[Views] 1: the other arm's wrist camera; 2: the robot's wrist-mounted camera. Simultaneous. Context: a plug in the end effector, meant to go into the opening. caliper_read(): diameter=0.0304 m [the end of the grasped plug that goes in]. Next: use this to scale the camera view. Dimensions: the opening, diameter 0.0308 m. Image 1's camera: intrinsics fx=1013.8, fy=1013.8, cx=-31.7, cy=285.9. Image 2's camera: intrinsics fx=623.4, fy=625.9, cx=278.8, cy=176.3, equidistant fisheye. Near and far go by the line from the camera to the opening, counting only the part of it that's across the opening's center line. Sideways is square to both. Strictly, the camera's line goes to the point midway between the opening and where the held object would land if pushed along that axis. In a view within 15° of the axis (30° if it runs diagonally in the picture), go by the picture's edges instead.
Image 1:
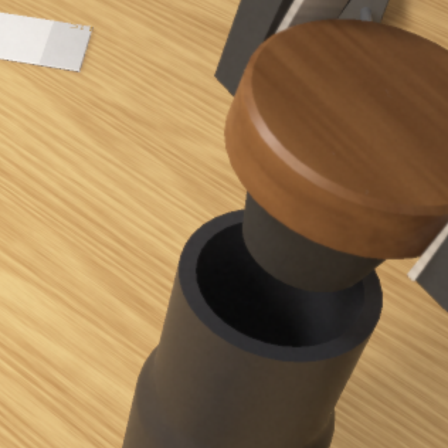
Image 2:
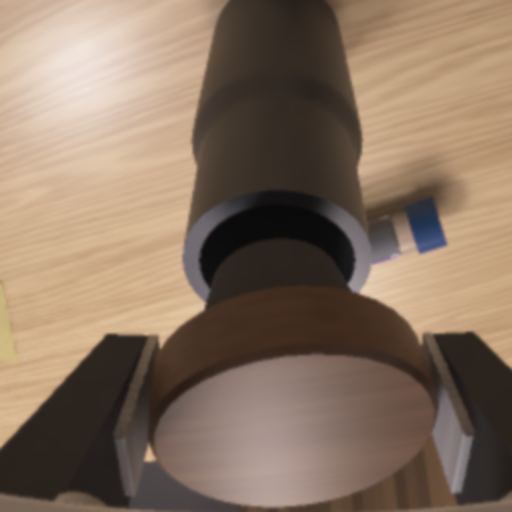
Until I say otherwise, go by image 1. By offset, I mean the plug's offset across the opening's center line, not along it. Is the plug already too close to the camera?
No

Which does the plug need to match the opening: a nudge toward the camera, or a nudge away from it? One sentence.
It needs a nudge toward the camera.

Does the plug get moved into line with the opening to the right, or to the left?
left

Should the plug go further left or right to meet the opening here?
left
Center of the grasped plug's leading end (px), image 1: x=306, y=239
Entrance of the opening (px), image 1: x=279, y=280
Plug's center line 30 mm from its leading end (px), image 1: x=374, y=119
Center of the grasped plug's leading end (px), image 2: x=276, y=289
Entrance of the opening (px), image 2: x=277, y=265
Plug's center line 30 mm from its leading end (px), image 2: x=294, y=427
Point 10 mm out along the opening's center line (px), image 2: x=277, y=303
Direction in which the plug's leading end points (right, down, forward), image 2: [-0.09, -0.55, 0.83]
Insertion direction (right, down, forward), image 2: [0.00, -0.59, 0.80]
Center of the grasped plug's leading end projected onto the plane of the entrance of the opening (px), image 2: x=276, y=253
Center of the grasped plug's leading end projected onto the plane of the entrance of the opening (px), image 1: x=293, y=273
